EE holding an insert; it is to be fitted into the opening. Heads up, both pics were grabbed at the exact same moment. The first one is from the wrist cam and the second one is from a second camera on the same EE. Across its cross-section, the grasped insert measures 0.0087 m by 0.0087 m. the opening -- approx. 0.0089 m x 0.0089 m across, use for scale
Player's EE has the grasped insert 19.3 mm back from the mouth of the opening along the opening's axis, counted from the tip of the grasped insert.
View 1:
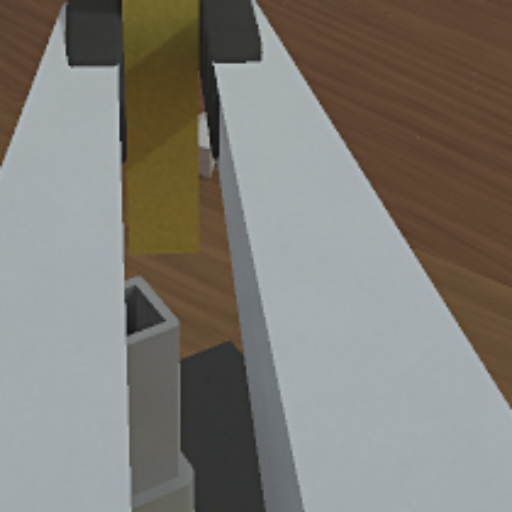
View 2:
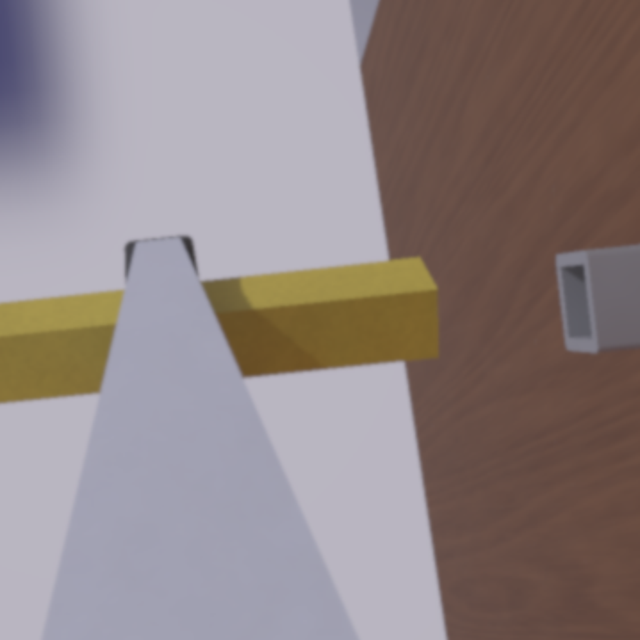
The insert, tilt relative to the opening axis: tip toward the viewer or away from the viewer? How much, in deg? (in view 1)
0°
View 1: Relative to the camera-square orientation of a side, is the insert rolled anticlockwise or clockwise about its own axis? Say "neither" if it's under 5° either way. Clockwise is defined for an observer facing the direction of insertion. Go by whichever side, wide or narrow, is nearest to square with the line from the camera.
neither
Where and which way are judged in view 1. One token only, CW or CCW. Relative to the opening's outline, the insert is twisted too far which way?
CW
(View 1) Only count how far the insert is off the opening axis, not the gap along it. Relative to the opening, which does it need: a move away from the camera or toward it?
away
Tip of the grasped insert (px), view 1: (162, 232)
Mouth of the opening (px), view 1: (123, 312)
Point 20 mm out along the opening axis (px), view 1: (119, 195)
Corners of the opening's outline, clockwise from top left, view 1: (80, 304), (135, 284), (166, 321), (109, 342)
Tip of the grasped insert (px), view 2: (428, 306)
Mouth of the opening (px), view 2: (576, 302)
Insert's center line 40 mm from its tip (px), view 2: (81, 343)
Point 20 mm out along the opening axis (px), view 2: (409, 319)
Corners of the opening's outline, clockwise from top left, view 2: (560, 266), (583, 264), (592, 339), (568, 337)
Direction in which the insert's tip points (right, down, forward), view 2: [0.99, -0.11, -0.05]
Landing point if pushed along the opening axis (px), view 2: (600, 289)
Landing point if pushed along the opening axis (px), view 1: (163, 349)
